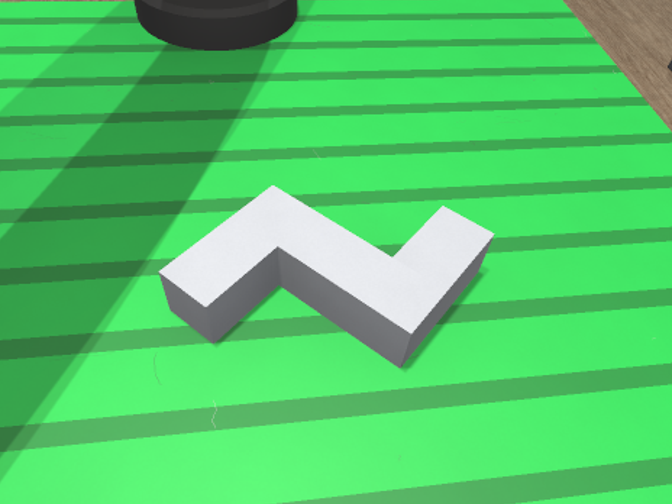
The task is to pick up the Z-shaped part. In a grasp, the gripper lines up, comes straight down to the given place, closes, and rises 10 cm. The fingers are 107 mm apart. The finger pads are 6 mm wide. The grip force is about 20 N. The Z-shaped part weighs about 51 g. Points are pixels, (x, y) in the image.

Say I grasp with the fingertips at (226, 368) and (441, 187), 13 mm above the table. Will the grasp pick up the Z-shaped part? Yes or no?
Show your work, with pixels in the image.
Way in: clear.
The fingers overlap it by 7 mm from their tips.
Width at the pads: 20 mm
Once gripped, the pads press on it head-on.
Weight: about 51 g
Center of mass: (333, 271), 3 mm horizontally from the middle of where it's gripped
The pads can hold that.
Answer: Yes
